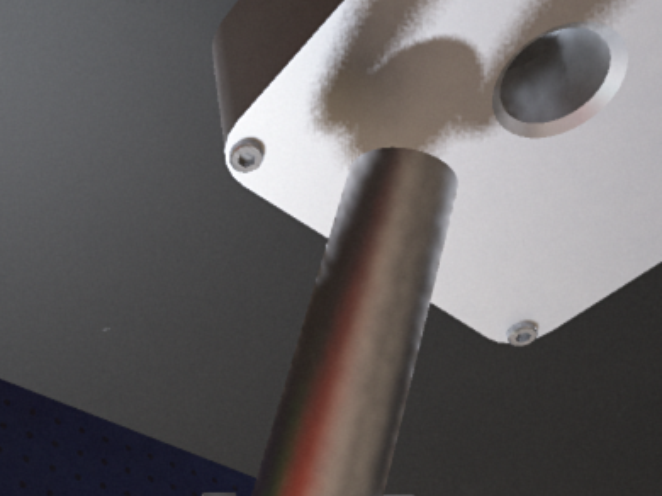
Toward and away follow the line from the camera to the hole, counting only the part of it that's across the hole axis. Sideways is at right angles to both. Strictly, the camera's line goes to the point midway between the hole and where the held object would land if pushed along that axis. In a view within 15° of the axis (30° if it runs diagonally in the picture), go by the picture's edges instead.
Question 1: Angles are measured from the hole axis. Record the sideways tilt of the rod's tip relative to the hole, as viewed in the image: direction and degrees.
Right, 30°
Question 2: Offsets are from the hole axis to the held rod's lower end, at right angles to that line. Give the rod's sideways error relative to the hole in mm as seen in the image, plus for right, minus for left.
-26.5 mm
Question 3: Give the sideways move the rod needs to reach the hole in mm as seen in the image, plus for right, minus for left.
+26.5 mm
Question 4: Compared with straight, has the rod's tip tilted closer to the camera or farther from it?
Closer to the camera.
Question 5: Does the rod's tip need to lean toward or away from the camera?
It needs to lean away from the camera.
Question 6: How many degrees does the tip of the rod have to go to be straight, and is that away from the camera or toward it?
6°, away from the camera
